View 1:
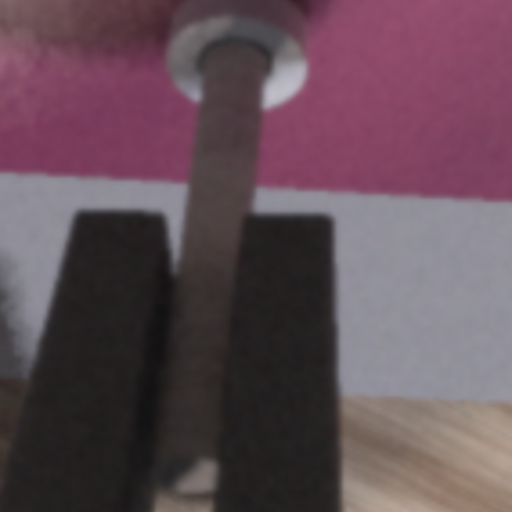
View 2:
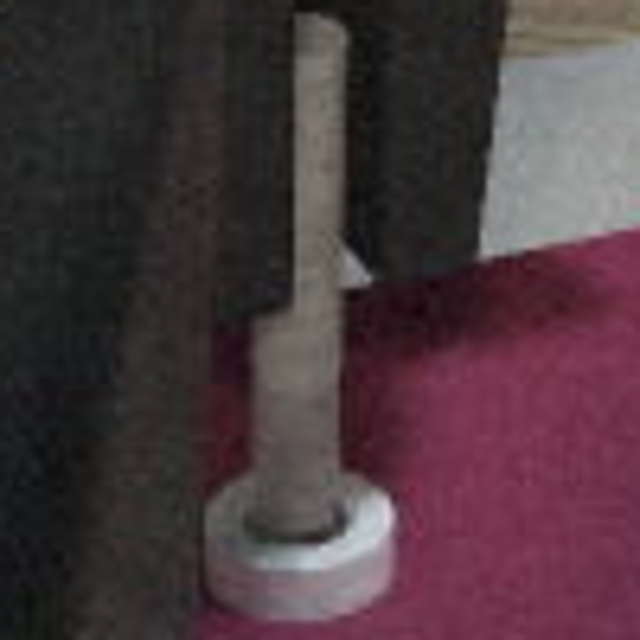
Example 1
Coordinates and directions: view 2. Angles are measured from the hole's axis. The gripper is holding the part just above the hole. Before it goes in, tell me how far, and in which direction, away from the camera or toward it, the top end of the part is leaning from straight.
4.9 degrees, toward the camera
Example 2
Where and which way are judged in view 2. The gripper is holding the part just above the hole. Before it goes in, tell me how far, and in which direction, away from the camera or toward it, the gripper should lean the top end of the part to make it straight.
4.9 degrees, away from the camera
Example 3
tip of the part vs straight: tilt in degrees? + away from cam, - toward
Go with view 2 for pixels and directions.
+4.9°
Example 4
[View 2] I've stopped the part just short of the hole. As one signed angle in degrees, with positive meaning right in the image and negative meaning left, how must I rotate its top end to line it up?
-1.9°
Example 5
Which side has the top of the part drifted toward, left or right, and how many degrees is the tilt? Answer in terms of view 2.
Right, 1.9°
